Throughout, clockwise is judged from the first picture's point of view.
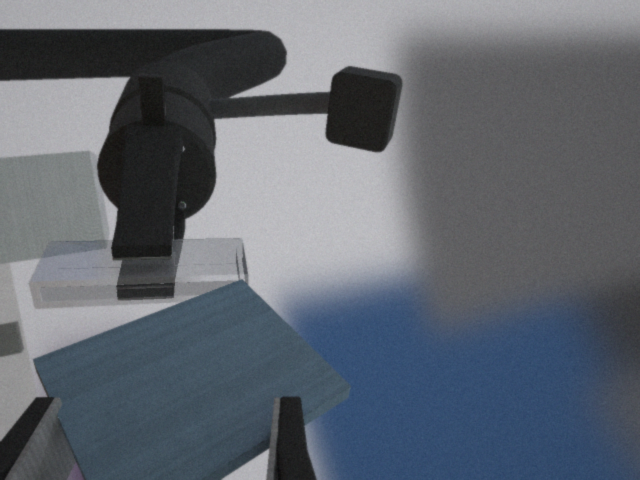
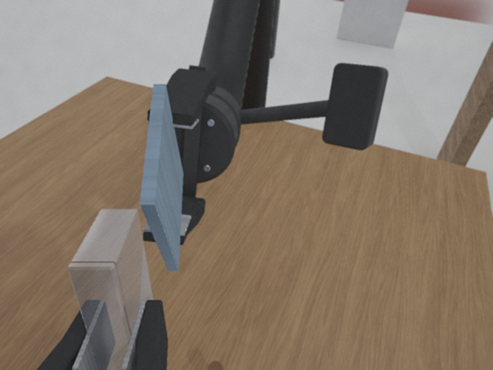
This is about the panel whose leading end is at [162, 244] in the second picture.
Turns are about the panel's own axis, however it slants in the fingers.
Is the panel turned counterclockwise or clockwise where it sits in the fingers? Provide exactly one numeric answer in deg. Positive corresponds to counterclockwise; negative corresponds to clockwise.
-9
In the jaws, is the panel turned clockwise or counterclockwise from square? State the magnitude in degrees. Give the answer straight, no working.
clockwise, 9°
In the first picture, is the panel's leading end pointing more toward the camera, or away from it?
away
